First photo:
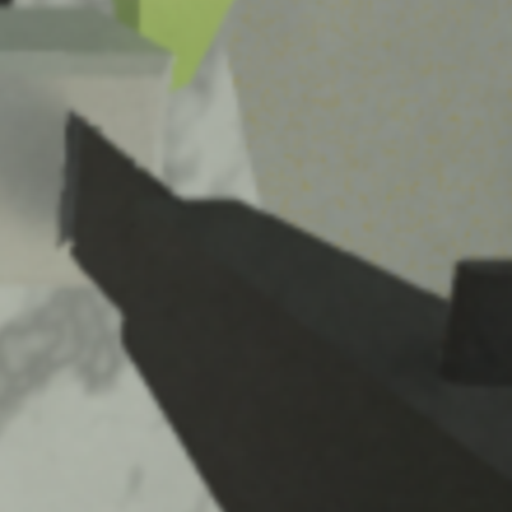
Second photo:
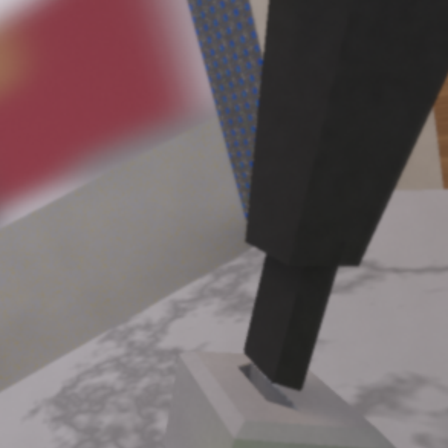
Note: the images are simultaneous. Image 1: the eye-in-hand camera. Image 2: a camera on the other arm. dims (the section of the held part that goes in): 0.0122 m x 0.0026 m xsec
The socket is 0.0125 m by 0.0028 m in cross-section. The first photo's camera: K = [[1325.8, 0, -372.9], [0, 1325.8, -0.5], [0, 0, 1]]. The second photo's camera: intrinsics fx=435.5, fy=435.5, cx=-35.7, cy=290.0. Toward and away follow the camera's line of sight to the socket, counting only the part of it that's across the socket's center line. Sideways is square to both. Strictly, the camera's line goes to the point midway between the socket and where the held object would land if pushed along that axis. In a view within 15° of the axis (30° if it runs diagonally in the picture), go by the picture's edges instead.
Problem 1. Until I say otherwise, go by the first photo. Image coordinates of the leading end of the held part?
(90, 189)

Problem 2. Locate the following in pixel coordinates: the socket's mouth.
(79, 179)

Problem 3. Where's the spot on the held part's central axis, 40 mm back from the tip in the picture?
(362, 443)

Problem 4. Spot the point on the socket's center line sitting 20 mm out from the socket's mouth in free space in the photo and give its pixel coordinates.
(181, 274)

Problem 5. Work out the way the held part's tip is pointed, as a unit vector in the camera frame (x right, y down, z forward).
[-0.03, -0.21, 0.98]

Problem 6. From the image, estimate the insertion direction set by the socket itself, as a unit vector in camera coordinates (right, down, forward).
[-0.03, -0.21, 0.98]

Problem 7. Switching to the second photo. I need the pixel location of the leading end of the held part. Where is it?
(266, 367)

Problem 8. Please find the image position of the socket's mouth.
(262, 383)

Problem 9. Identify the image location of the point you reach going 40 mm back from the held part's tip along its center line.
(348, 48)

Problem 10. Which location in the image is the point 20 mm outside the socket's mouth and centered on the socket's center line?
(297, 248)

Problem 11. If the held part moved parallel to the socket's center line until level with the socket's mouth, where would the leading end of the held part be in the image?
(262, 383)

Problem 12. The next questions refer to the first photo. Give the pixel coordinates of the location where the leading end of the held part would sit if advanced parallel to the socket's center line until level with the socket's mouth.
(79, 179)

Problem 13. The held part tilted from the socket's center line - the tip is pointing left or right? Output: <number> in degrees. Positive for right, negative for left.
0
